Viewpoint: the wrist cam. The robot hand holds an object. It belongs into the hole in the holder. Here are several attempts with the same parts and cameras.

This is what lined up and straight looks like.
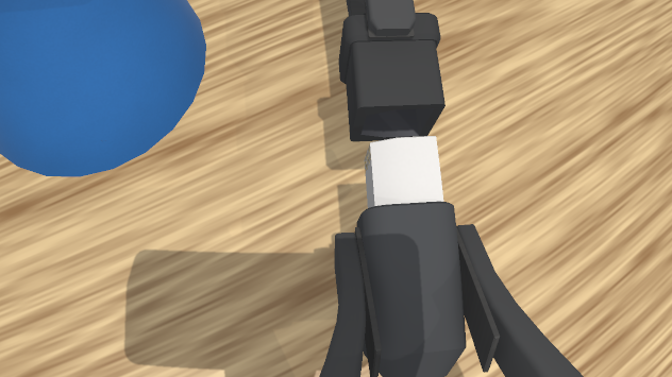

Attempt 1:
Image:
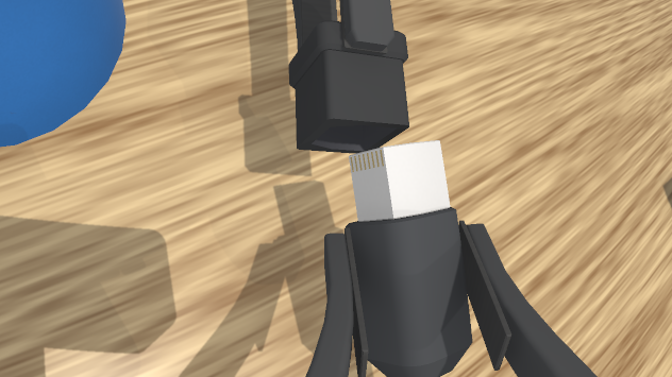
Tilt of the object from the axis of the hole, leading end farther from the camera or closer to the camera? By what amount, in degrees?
closer, 13 degrees

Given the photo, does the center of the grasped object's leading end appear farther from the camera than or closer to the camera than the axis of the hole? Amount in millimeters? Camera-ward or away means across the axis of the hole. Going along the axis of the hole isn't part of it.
closer, 3.5 mm

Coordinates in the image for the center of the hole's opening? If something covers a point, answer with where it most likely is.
(350, 138)

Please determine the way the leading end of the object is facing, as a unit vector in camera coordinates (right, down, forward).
[-0.13, -0.97, 0.20]
